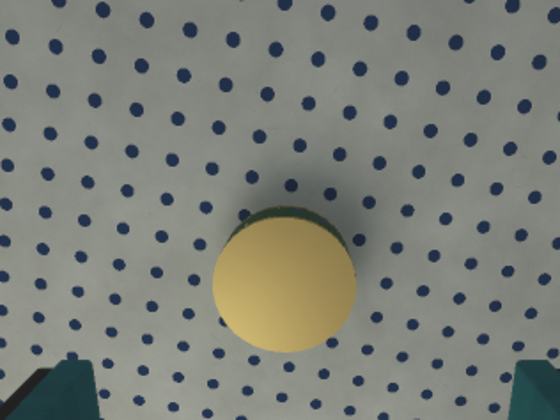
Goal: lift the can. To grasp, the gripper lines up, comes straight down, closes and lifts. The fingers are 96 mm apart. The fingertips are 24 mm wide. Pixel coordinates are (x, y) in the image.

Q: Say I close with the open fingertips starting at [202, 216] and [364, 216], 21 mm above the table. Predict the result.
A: It slips out as the fingers close.
